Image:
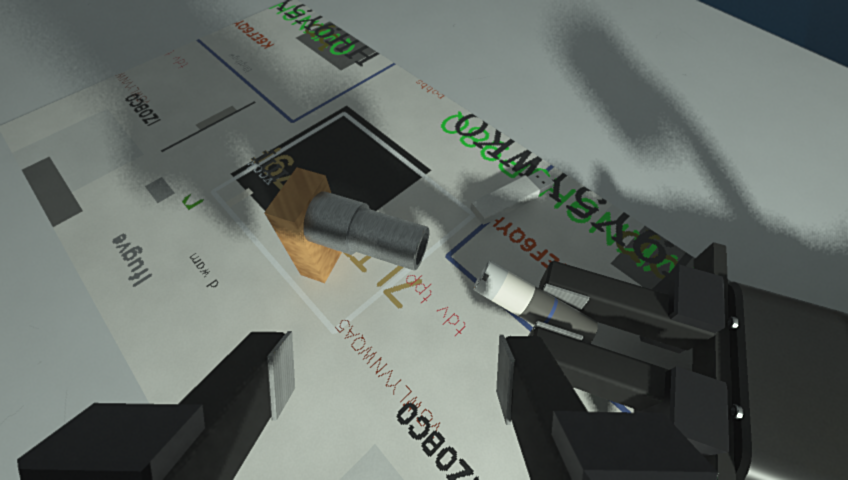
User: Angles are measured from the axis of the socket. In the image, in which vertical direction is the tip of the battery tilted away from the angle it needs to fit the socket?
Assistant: Up
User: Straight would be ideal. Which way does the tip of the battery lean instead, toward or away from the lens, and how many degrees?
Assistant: Toward the lens, 6°
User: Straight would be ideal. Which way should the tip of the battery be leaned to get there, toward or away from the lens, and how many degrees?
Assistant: Away from the lens, 6°
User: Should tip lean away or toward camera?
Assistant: away
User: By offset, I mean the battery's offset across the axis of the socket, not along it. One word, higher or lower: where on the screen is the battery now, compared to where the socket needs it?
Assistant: lower
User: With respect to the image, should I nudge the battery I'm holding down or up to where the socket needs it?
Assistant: up
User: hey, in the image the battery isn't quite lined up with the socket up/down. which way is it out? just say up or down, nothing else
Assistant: down
